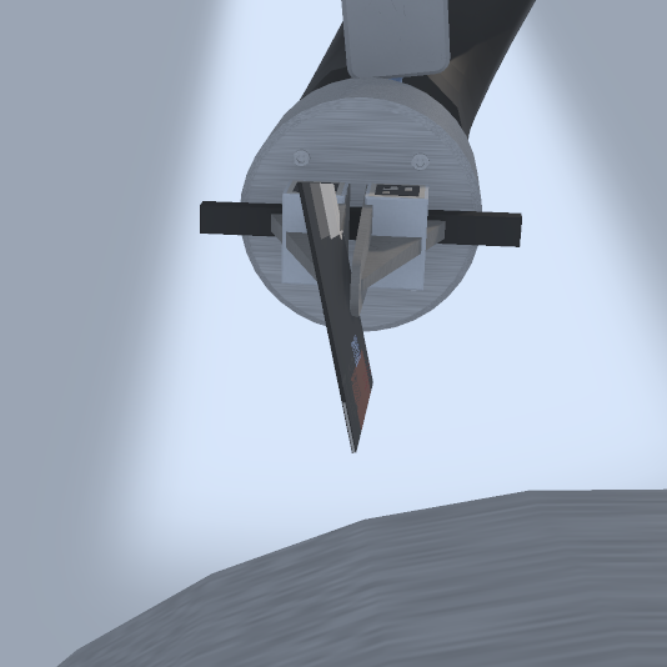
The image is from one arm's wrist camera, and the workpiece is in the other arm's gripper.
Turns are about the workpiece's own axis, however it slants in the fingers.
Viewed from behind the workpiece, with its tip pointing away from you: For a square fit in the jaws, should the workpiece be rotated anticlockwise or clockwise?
anticlockwise
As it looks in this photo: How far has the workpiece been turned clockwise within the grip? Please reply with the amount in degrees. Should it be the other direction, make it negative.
-14
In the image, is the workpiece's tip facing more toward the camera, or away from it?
toward
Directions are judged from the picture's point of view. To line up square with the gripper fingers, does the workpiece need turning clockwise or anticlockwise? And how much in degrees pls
clockwise, 14°
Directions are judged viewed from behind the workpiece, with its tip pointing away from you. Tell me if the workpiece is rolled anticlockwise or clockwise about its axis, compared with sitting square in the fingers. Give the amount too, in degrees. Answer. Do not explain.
clockwise, 14°
